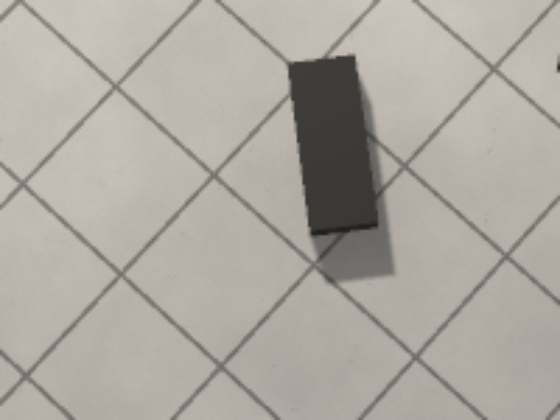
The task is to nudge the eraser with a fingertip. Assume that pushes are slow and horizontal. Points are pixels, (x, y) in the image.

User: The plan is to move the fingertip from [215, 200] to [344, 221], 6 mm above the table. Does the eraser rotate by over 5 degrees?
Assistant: Yes.
